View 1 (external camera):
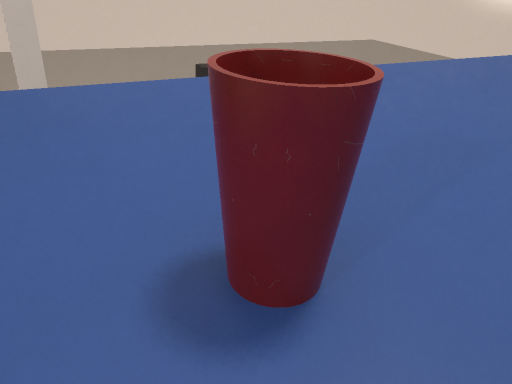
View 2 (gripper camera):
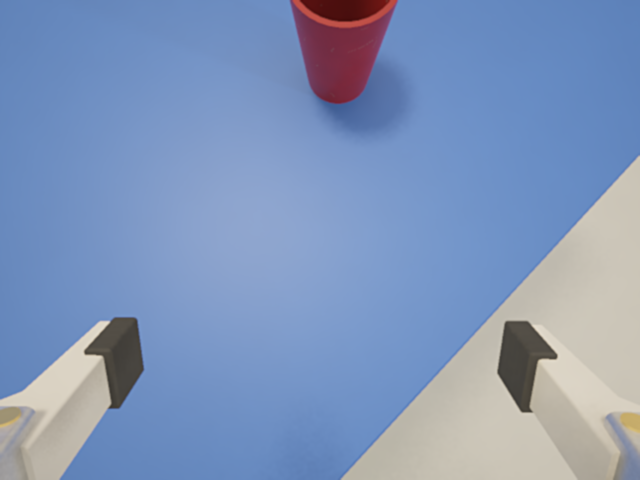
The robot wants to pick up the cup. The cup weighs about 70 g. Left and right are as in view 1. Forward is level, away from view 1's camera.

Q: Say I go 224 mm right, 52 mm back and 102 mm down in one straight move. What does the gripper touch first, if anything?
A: Nothing
